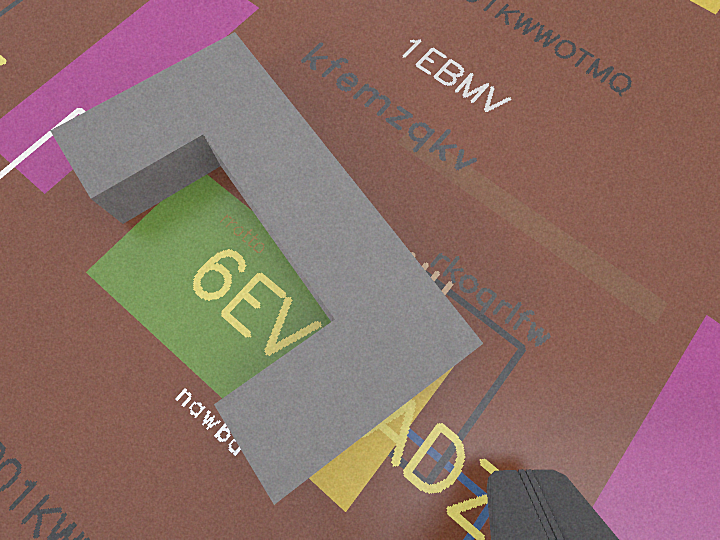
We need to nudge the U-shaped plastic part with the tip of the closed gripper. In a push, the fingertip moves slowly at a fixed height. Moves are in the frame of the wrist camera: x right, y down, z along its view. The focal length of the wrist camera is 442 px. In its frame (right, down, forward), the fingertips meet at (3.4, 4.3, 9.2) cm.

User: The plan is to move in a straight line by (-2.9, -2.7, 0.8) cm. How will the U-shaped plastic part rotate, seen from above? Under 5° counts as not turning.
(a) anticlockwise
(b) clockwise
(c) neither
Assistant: c

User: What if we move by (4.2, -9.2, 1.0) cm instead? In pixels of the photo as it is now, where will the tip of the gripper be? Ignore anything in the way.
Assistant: (690, 59)
